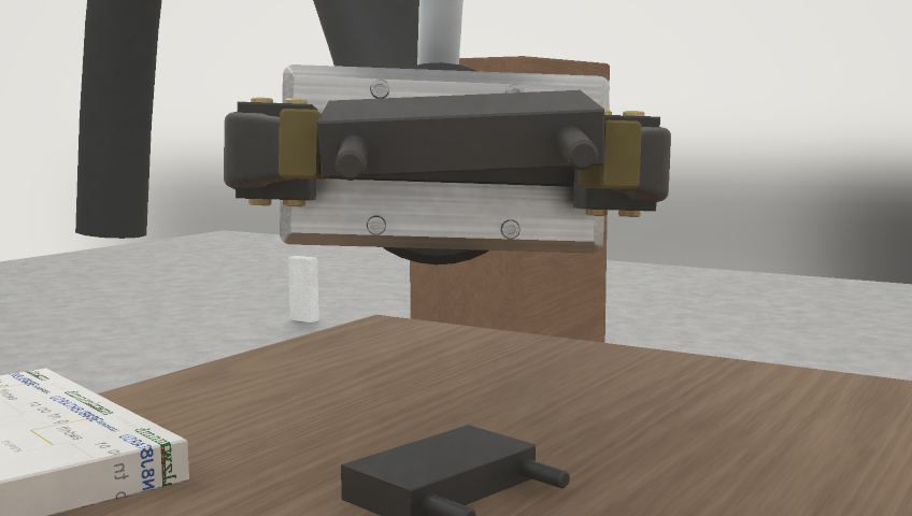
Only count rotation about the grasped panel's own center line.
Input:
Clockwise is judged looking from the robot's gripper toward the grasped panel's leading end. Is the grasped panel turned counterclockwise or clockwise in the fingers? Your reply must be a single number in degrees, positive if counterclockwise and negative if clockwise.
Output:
-4

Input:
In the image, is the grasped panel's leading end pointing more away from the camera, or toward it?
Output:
Toward

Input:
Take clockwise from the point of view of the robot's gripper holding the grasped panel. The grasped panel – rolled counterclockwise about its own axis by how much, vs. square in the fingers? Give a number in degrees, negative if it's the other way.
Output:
-4
